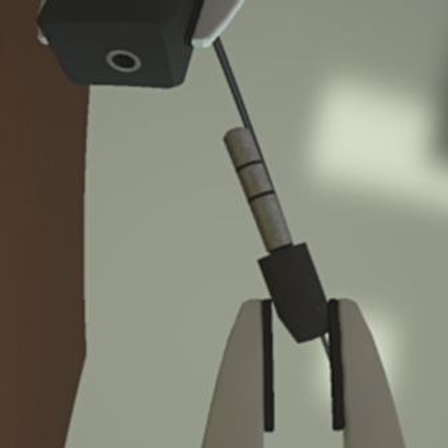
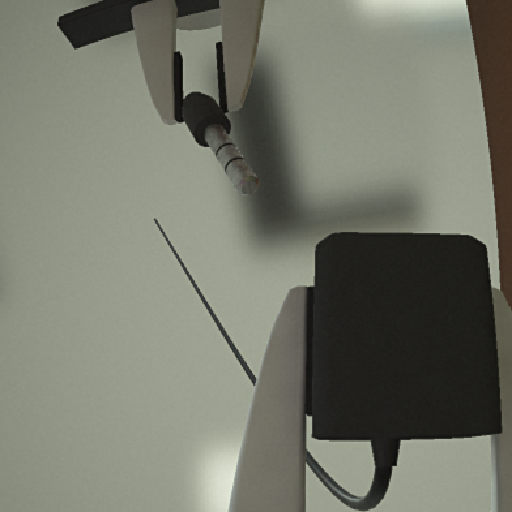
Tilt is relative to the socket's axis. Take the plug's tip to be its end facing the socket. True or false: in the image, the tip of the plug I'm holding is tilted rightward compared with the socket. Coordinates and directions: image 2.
True

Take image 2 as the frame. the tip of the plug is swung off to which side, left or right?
right

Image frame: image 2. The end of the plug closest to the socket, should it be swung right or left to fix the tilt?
It should be swung left.

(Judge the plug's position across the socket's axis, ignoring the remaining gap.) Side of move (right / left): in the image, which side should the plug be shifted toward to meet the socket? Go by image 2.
Right

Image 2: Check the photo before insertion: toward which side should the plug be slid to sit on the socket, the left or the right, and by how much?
The right, 33 mm

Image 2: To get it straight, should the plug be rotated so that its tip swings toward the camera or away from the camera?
Away from the camera
